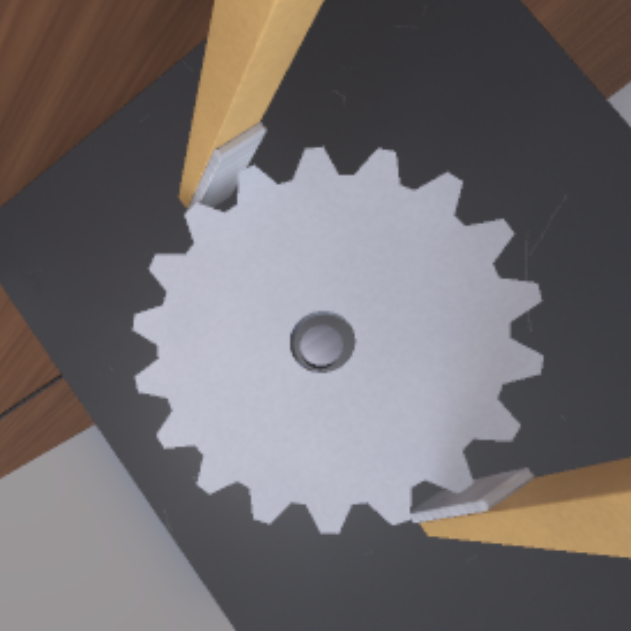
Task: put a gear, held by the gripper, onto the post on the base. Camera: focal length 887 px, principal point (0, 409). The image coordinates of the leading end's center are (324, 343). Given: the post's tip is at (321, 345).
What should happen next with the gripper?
Tilt the gear's tail end 2° to the right, pivoting on its leading end. Then guide it straight on.

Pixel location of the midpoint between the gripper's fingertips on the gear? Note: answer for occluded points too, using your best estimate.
(315, 349)

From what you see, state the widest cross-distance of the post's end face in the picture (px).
43 px

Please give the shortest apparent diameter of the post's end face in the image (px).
40 px

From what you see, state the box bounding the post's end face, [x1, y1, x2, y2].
[300, 325, 342, 365]

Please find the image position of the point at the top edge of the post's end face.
(321, 325)

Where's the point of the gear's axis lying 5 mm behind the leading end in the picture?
(323, 342)

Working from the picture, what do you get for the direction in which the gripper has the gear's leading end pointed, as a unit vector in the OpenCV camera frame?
[0.37, -0.05, 0.93]

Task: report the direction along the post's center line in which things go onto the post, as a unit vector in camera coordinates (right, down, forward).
[0.33, -0.02, 0.94]

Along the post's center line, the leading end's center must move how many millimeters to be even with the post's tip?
Hard to tell when looking along the axis: roughly 0 to 11 mm. A side view would settle it.

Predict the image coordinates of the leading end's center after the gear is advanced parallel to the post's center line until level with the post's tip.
(323, 346)
